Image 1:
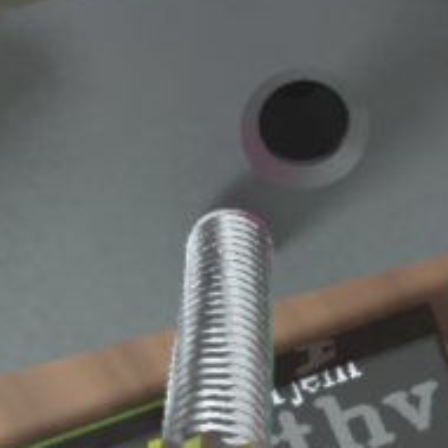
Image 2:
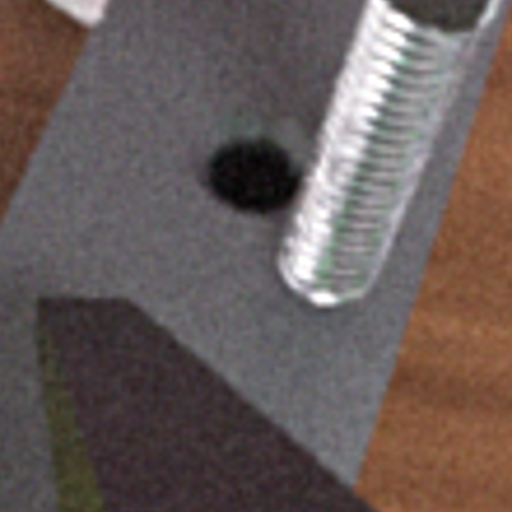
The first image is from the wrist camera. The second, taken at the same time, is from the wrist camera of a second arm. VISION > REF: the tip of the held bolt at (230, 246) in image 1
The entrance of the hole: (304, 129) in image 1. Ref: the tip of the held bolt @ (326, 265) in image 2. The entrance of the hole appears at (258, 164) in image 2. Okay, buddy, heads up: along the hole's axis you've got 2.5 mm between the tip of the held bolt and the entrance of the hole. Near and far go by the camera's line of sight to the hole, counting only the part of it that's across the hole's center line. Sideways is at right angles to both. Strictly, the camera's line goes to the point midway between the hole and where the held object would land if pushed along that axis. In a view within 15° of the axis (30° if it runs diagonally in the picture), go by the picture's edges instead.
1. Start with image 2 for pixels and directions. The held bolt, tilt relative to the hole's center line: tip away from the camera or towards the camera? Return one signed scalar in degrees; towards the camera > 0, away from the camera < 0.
-1
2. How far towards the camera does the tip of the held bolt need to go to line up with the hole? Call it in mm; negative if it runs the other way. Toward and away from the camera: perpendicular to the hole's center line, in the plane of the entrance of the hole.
-11.7
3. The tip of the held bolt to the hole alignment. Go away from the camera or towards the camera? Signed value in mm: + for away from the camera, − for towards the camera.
11.7
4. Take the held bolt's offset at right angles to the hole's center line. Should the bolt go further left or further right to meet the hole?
left
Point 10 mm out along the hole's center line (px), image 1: (307, 163)
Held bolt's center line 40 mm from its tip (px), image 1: (217, 434)
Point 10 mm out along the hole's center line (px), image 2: (277, 102)
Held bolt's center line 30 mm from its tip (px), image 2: (400, 74)
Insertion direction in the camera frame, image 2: [-0.05, 0.56, 0.83]
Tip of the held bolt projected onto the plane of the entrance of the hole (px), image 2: (320, 279)
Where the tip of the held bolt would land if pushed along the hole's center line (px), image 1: (230, 237)
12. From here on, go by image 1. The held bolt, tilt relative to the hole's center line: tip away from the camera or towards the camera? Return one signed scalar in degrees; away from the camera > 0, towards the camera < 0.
0
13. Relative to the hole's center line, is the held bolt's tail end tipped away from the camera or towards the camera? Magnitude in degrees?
0°
